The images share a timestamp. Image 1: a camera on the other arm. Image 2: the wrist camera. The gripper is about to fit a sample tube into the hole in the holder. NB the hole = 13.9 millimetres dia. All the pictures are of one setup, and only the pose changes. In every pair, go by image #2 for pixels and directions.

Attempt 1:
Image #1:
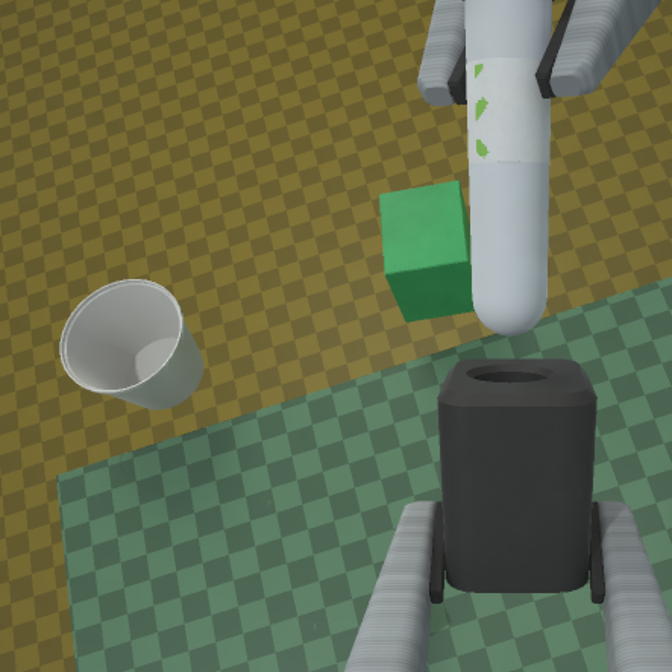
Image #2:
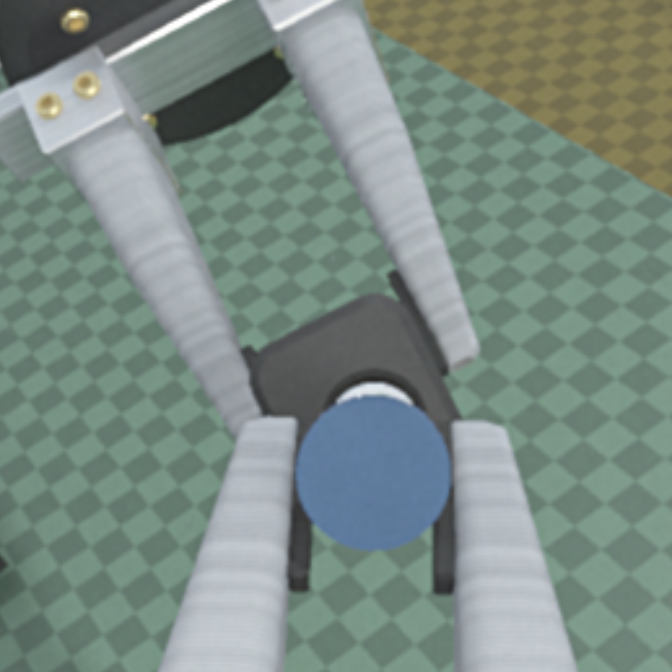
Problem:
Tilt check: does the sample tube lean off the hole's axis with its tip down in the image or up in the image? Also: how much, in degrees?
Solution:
0 degrees
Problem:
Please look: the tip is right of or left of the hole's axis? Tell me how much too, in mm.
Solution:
0.0 mm
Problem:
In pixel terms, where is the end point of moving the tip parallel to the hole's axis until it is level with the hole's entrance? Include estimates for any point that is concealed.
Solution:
(374, 422)

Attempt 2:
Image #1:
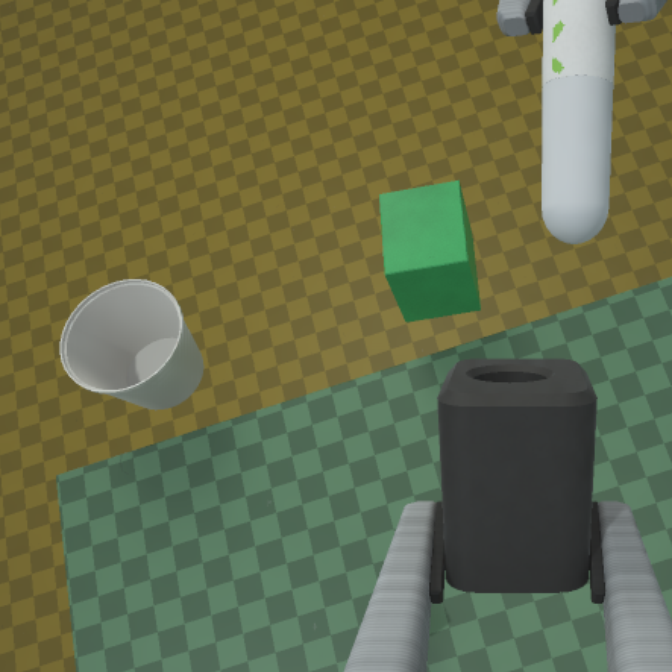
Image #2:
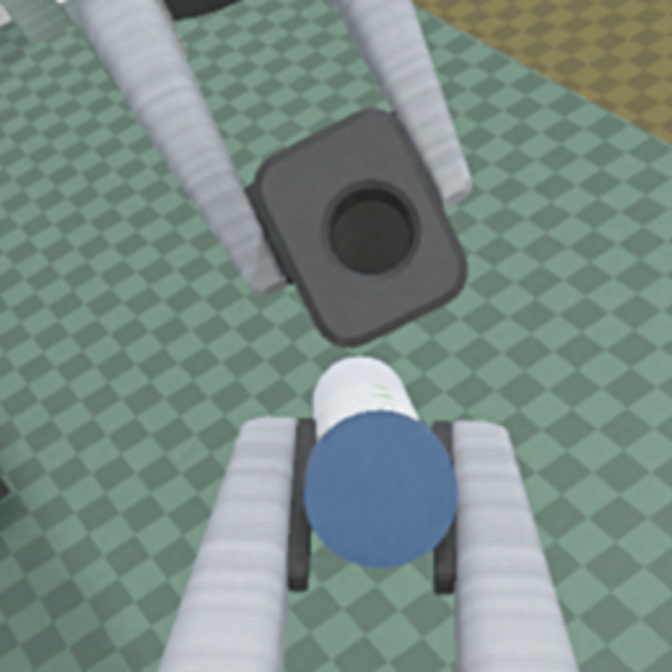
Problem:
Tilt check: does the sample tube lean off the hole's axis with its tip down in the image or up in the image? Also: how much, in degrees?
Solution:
Up, 7 degrees
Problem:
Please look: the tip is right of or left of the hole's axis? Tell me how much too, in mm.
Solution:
Left, 1.8 mm
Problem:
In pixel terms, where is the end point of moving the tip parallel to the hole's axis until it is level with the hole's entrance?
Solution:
(359, 386)

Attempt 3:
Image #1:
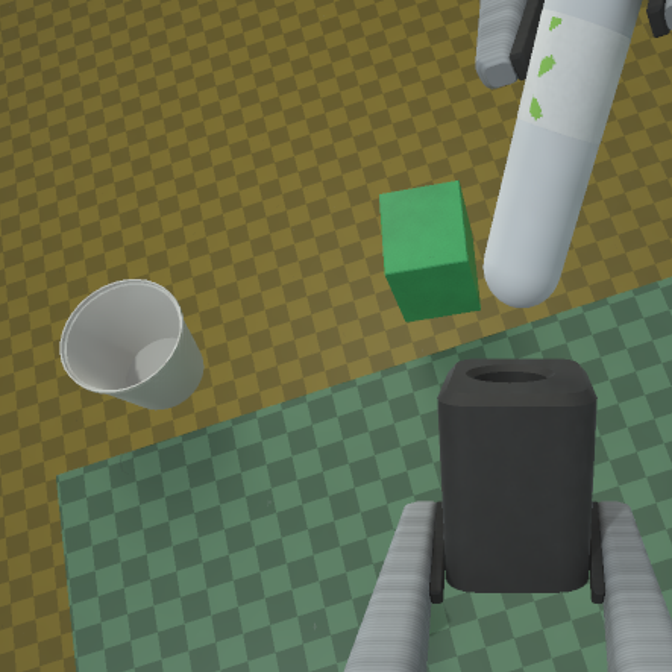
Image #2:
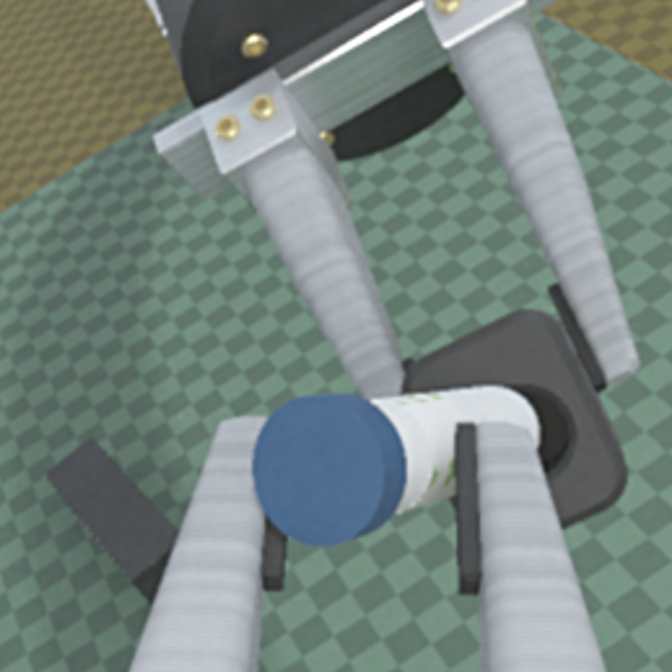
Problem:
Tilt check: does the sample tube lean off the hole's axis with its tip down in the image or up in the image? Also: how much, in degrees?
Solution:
0 degrees
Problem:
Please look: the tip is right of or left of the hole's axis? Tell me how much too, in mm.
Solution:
Left, 1.6 mm
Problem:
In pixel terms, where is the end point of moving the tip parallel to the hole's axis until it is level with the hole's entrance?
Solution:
(513, 423)
